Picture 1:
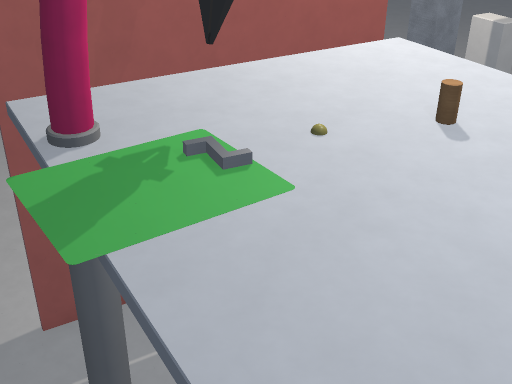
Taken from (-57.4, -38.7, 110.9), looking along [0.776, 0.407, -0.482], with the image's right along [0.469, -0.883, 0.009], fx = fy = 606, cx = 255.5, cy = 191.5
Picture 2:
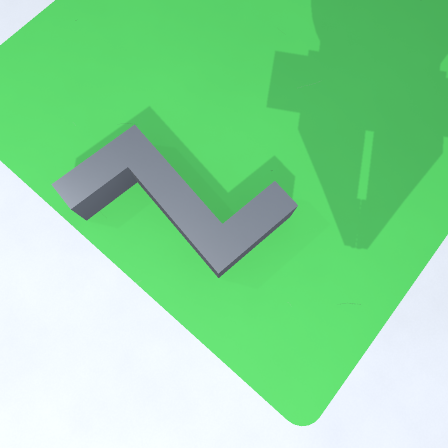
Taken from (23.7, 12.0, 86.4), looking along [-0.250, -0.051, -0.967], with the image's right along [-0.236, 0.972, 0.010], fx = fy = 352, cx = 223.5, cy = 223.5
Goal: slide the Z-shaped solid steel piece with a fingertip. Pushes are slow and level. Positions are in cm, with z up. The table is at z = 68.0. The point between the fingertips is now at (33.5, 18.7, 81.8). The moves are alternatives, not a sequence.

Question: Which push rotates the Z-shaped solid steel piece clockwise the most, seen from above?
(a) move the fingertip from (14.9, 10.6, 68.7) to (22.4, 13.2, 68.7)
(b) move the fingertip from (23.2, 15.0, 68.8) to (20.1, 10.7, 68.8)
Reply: (a)

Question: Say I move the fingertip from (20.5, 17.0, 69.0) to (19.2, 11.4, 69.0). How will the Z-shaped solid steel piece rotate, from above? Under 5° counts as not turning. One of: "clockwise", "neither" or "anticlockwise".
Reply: neither

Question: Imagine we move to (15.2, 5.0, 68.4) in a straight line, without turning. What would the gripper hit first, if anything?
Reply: The Z-shaped solid steel piece

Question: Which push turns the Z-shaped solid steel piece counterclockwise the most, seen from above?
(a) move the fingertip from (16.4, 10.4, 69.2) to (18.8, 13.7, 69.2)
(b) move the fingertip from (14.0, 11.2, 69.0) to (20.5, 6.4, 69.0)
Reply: (b)

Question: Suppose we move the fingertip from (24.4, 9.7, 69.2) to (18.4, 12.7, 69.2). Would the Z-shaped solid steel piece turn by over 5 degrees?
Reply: Yes

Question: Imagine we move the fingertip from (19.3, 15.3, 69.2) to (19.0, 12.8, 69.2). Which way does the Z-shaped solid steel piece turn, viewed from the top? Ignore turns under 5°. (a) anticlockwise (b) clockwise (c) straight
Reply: c
